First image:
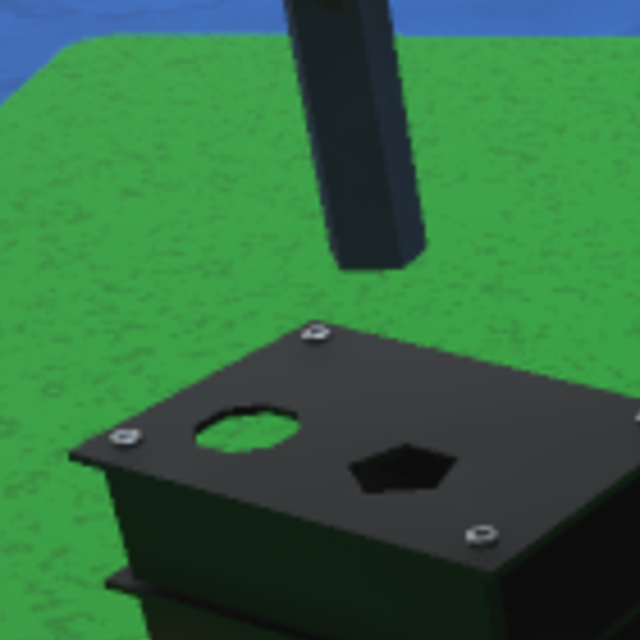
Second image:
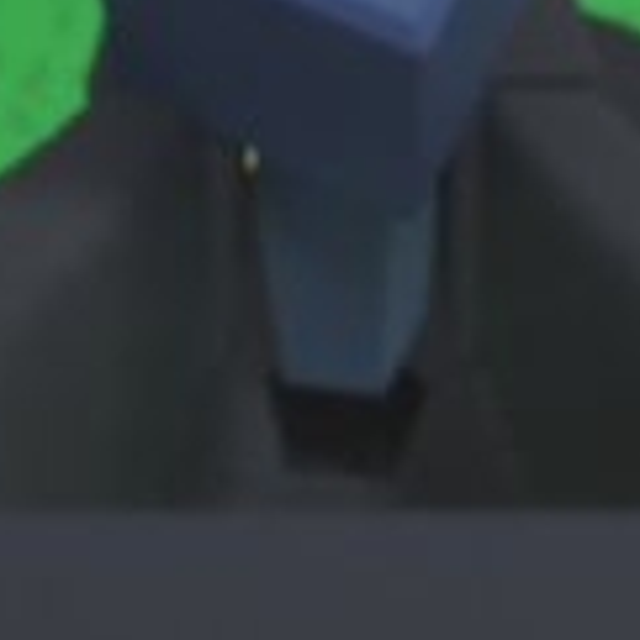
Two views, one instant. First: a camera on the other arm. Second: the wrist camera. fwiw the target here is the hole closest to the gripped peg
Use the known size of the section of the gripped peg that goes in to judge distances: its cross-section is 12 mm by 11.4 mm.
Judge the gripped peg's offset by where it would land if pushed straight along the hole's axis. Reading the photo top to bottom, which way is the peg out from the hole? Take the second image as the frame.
Toward the bottom
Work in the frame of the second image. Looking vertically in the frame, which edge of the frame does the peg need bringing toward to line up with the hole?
The top edge
